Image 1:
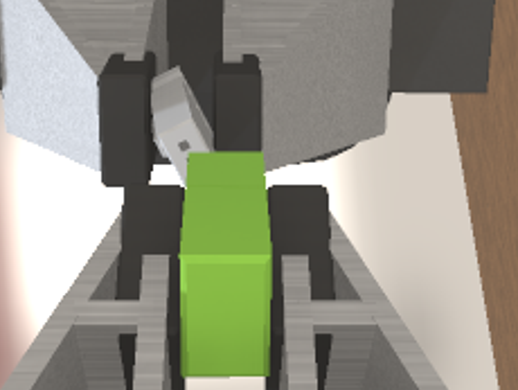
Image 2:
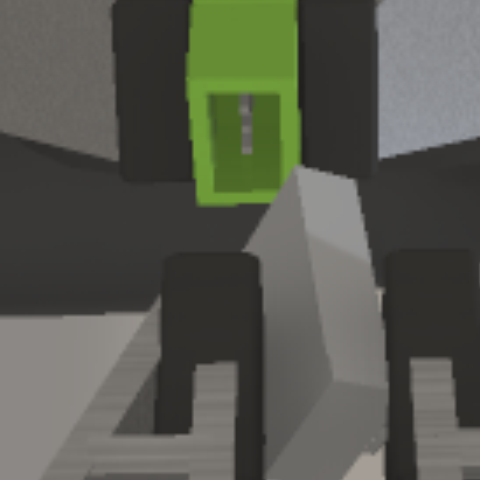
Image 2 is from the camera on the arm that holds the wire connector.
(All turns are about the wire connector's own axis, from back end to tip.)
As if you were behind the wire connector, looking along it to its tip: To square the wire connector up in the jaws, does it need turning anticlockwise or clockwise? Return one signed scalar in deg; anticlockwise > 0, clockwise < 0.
26
